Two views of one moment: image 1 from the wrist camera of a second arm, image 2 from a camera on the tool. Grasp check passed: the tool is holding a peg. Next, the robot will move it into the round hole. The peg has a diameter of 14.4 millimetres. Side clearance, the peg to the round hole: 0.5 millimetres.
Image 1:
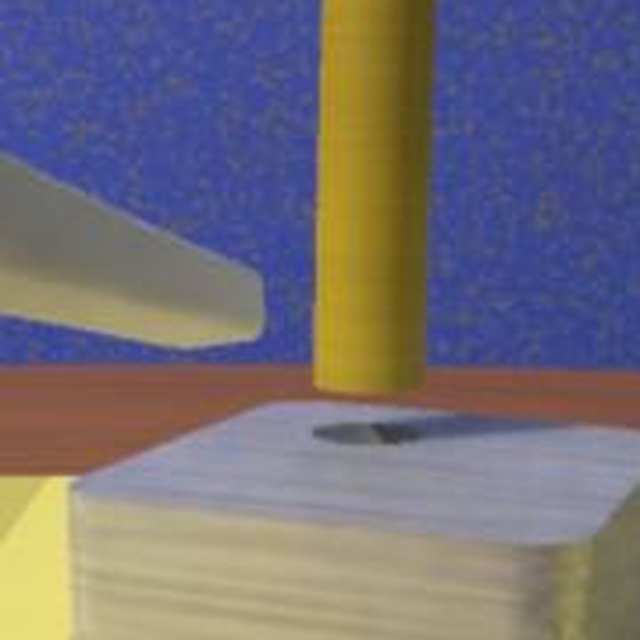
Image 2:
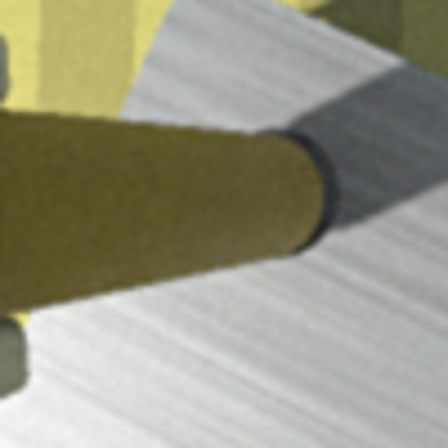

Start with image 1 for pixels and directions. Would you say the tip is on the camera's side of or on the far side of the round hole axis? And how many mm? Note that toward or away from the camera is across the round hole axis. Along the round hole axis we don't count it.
0.3 mm to the camera's side

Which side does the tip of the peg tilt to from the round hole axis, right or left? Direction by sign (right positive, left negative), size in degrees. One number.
0

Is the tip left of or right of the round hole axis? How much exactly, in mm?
0.1 mm left
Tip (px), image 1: (369, 384)
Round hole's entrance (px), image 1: (368, 433)
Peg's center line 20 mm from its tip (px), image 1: (372, 232)
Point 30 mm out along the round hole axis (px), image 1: (374, 206)
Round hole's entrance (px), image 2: (275, 193)
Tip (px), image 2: (260, 196)
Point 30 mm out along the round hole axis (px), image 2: (202, 197)
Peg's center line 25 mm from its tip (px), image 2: (196, 200)
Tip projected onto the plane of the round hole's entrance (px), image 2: (274, 196)
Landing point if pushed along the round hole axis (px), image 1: (368, 433)
